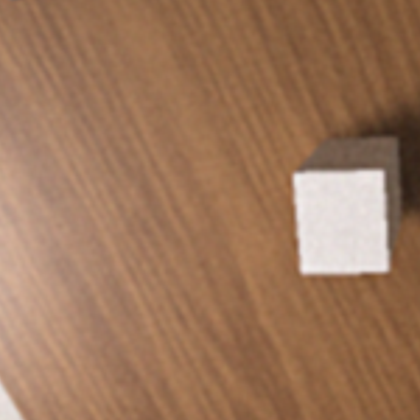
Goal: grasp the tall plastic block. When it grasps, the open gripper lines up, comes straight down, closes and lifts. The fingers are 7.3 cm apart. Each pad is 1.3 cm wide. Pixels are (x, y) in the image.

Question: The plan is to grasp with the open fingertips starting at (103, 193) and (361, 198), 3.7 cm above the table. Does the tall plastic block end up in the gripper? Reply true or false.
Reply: false
